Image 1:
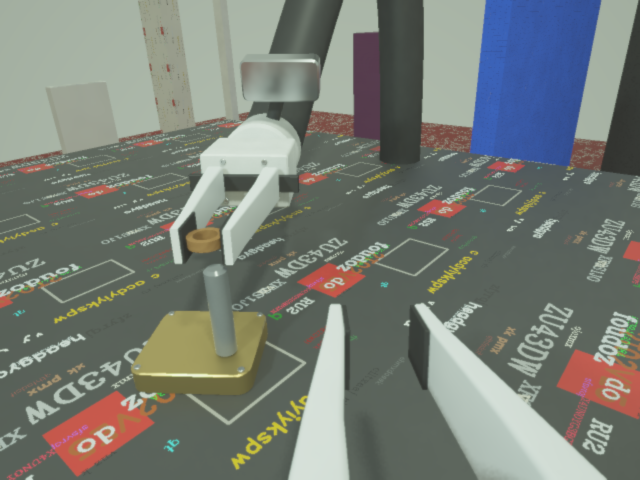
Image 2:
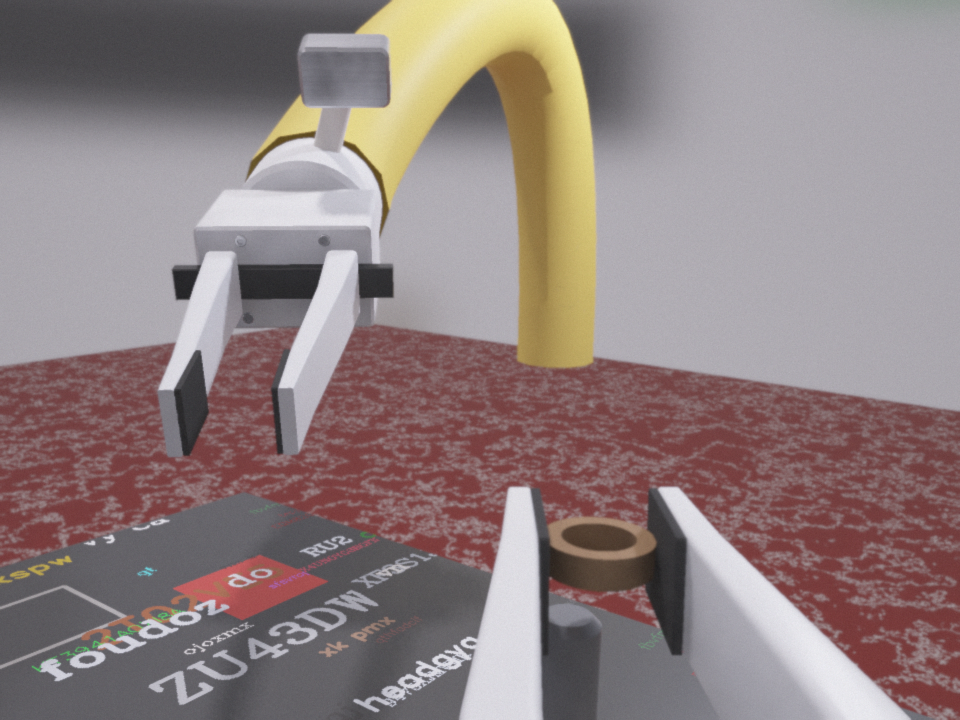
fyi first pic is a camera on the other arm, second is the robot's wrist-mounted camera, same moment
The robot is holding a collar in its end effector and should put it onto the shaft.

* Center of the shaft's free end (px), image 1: (214, 267)
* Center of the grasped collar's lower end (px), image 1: (206, 245)
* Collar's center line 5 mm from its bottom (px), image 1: (205, 237)
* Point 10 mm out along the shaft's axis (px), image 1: (212, 253)
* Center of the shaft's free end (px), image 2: (567, 615)
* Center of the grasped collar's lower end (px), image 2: (597, 568)
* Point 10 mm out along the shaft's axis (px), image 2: (570, 569)
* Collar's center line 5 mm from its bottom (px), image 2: (598, 544)
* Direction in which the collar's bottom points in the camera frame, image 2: [-0.03, 0.98, 0.18]
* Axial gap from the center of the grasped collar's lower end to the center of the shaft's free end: 13 mm
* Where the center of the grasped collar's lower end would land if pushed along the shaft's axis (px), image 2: (593, 627)
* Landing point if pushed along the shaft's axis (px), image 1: (209, 263)
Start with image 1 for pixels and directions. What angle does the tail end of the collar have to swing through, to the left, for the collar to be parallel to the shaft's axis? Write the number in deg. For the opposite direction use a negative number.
0
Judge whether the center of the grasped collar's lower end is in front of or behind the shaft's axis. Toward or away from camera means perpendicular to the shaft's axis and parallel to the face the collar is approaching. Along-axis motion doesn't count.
Behind
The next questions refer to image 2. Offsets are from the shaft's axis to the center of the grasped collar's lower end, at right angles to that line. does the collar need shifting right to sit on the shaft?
no
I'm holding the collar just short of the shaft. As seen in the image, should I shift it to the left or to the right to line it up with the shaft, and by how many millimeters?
To the left, 5 mm
